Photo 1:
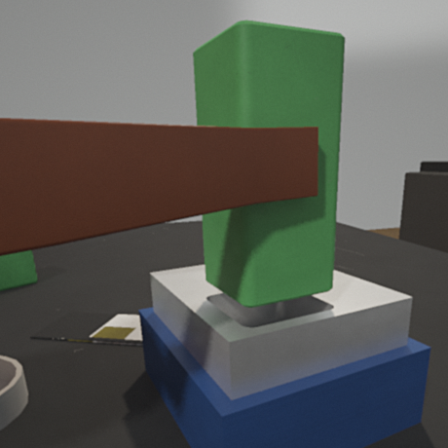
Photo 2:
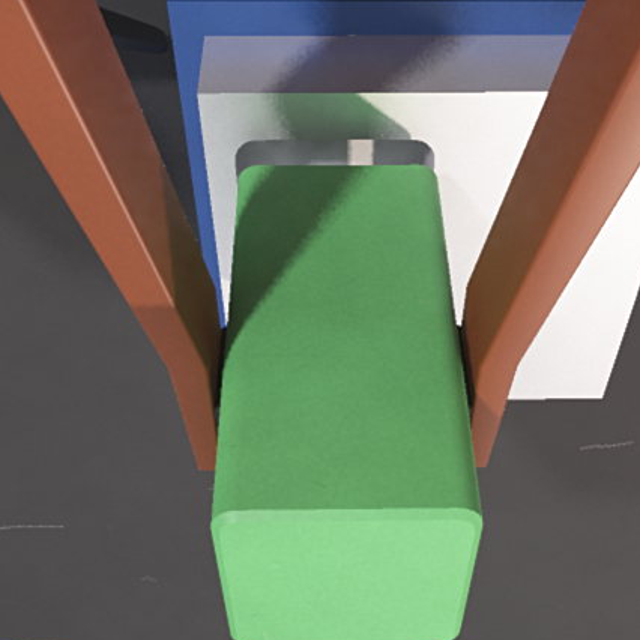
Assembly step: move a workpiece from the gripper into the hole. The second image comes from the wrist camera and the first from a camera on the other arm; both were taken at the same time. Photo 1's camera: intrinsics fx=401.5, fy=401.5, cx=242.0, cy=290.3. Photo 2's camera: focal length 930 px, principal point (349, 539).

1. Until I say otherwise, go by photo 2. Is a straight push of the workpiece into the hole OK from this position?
Yes. It's lined up and straight, so push it straight in.
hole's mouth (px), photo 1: (267, 301)
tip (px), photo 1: (266, 286)
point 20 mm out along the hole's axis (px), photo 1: (267, 253)
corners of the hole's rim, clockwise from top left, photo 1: (202, 296), (282, 281), (339, 307), (246, 329)
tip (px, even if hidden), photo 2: (338, 246)
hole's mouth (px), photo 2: (335, 226)
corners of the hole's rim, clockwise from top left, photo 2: (232, 140), (437, 139), (422, 300), (248, 301)
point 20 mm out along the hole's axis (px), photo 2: (337, 288)
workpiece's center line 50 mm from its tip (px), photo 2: (342, 422)
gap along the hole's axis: 7 mm
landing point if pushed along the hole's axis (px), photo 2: (337, 226)
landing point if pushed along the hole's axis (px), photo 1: (266, 301)
